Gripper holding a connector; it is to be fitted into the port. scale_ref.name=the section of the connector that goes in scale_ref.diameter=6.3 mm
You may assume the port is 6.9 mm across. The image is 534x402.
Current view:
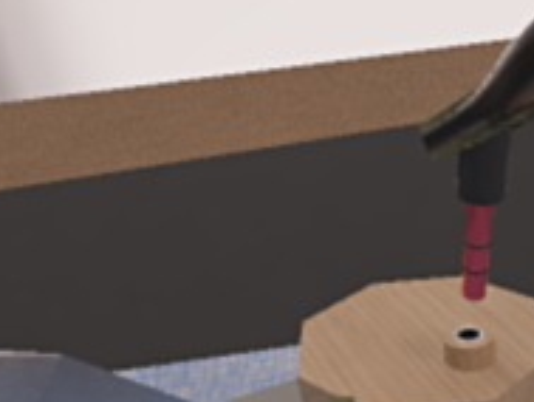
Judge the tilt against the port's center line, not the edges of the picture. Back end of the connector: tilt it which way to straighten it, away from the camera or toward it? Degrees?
Away from the camera, 9°
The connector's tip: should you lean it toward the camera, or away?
toward
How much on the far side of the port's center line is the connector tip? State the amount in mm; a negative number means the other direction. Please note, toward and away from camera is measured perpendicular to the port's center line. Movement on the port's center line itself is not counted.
-5.7
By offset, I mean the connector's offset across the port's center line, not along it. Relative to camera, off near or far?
Near
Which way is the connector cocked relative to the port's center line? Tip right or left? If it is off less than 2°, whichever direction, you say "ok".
Left
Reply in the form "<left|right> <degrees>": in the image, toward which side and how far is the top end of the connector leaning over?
right 5
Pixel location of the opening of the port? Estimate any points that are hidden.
(468, 334)
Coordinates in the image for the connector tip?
(473, 296)
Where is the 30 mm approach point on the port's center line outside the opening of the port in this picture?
(462, 233)
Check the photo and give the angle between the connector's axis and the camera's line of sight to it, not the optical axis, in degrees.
54°
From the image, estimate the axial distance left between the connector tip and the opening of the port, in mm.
14.7 mm
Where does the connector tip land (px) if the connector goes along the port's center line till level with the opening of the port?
(476, 344)
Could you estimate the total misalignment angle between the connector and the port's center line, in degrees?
10°
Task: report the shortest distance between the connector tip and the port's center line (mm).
6.0 mm
